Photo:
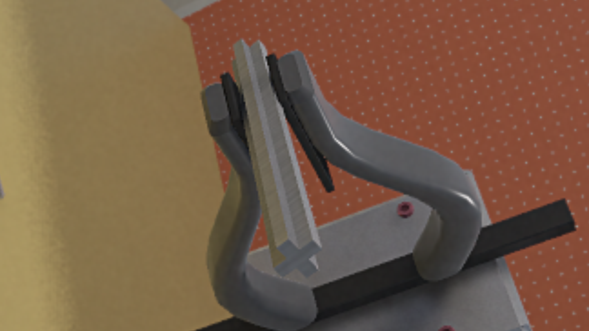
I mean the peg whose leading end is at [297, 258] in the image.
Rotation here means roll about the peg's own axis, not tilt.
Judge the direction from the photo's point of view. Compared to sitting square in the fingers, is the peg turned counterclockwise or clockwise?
Counterclockwise
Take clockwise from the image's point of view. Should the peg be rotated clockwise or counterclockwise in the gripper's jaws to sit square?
Clockwise
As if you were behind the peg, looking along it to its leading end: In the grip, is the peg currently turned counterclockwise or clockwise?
Clockwise
